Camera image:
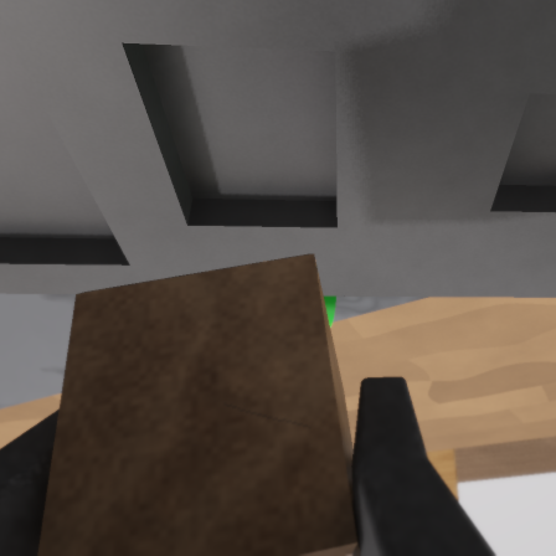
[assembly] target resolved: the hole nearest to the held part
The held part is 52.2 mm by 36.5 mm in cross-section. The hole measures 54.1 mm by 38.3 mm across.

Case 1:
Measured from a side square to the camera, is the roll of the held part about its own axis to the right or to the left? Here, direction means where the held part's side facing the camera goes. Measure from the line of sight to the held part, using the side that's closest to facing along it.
left
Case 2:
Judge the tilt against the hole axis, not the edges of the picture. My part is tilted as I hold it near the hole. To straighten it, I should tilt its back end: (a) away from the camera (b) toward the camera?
a
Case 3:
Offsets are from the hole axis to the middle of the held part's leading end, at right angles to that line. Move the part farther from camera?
No
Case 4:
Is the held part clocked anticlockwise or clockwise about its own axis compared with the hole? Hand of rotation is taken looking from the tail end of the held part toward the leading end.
anticlockwise
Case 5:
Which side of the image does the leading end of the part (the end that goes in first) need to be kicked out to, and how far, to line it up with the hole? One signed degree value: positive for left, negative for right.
-8°
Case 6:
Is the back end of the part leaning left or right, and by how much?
Right, 8°
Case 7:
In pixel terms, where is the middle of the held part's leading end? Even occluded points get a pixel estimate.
x=237, y=348
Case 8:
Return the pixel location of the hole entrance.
x=249, y=152
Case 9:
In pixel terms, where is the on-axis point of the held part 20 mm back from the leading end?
x=241, y=449
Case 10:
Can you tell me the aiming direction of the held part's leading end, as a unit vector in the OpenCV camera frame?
[-0.19, -0.79, 0.58]
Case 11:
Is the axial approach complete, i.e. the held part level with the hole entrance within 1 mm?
no
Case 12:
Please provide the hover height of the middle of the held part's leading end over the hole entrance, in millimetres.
43.3
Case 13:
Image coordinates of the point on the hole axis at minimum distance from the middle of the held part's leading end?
x=225, y=328
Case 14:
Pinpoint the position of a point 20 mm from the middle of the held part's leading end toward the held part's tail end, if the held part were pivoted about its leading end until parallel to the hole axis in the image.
x=224, y=453
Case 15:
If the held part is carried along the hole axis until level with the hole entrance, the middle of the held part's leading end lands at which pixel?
x=258, y=178
